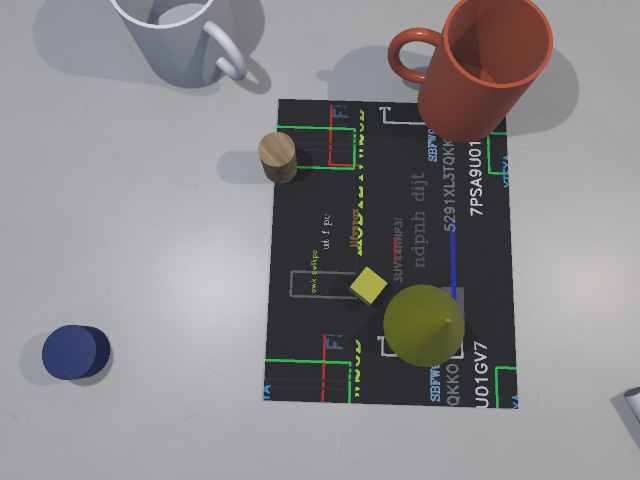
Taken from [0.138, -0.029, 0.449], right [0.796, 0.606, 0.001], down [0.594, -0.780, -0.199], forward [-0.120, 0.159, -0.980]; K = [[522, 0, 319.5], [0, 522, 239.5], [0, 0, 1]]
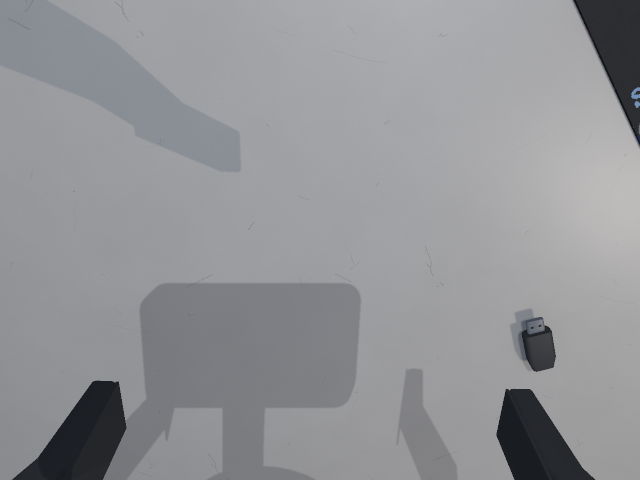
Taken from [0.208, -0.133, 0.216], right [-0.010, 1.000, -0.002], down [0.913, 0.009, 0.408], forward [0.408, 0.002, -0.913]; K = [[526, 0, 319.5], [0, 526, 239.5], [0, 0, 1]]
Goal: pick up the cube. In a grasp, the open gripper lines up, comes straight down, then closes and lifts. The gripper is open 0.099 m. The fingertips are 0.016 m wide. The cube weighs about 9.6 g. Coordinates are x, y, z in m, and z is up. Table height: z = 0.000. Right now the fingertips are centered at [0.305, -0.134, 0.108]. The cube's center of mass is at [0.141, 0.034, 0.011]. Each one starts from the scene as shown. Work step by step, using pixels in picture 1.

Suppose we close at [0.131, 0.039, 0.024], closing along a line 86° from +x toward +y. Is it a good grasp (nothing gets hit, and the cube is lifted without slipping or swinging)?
Open fingertips: [323, 318] and [400, 228]
Their height above the table: 0.024 m
Way in: clear.
Between the pads: nothing. They close 0.002 m short of it.
Answer: No.

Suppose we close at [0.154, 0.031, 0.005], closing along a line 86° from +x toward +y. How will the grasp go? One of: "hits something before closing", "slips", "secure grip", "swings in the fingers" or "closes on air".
Open fingertips: [339, 345] and [413, 256]
Their height above the table: 0.005 m
Way in: clear.
The fingers overlap it by 0.017 m from their tips.
Width at the pads: 0.021 m
Once gripped, the pads press on it head-on.
Weight: about 9.6 g
Center of mass: [367, 286], 0.010 m horizontally from the middle of where it's gripped
The pads can hold that.
Answer: secure grip

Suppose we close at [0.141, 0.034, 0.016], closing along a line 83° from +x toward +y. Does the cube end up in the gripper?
Open fingertips: [326, 330] and [407, 244]
Their height above the table: 0.016 m
Way in: clear.
The fingers overlap it by 0.006 m from their tips.
Width at the pads: 0.022 m
Once gripped, the pads press on it head-on.
Weight: about 9.6 g
Center of mass: [367, 286], 0.000 m horizontally from the middle of where it's gripped
The pads can hold that.
Answer: Yes.
